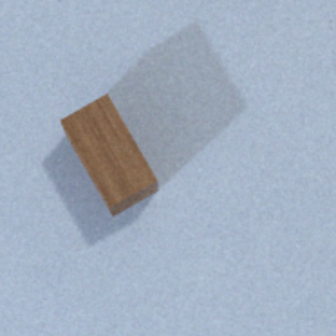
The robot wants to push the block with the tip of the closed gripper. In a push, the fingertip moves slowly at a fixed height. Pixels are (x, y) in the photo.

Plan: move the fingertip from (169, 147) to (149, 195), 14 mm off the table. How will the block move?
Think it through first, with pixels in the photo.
In the photo, it goes mostly down.
The center of mass is at (110, 156).
The push's line passes right of the center of mass.
Pushing down, right of the center of mass, turns it clockwise.
Answer: It slides, and turns clockwise by about 20° (seen from above).
